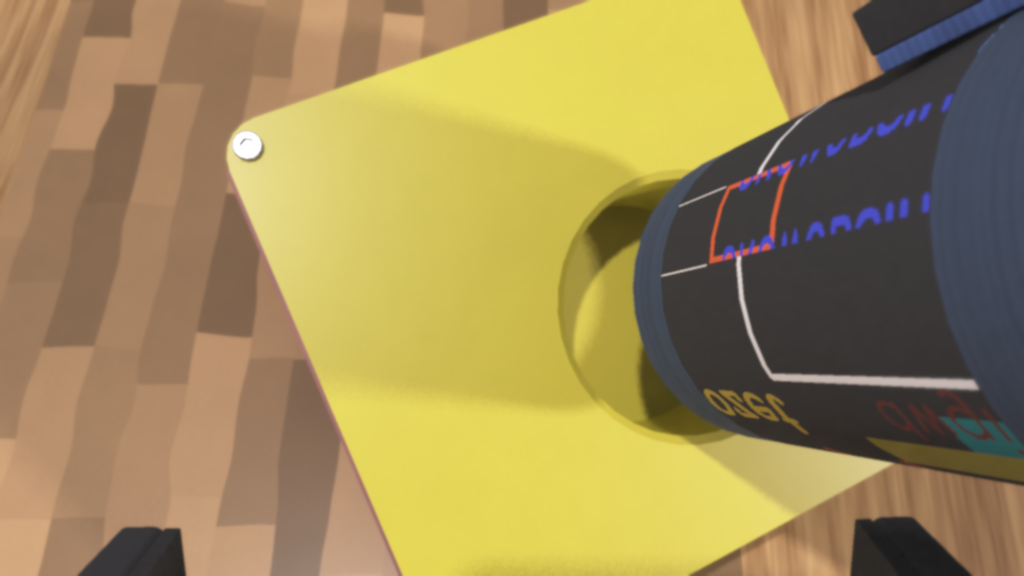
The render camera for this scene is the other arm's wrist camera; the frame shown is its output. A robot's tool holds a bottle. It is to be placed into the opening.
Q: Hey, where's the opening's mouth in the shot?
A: [690, 305]
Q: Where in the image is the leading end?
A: [764, 293]
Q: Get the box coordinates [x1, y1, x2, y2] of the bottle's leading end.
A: [639, 161, 881, 427]
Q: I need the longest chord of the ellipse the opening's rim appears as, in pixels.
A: 259
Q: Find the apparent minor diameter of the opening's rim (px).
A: 238
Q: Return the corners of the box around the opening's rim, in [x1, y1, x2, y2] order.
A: [566, 177, 806, 436]
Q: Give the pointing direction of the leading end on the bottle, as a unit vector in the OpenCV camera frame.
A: [-0.23, 0.08, 0.97]
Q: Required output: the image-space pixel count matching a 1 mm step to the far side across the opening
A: 3.8
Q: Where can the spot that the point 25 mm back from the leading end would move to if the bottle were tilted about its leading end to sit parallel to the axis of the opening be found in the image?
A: [835, 284]
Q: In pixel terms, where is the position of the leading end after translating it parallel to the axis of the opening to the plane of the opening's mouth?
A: [700, 301]
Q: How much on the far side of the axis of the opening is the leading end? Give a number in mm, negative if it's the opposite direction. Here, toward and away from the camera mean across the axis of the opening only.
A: 2.9
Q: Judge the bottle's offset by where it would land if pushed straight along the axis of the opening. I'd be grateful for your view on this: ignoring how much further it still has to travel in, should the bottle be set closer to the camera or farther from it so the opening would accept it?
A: closer
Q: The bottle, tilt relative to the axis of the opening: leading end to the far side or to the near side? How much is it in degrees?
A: 0°
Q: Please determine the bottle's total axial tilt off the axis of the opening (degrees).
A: 1
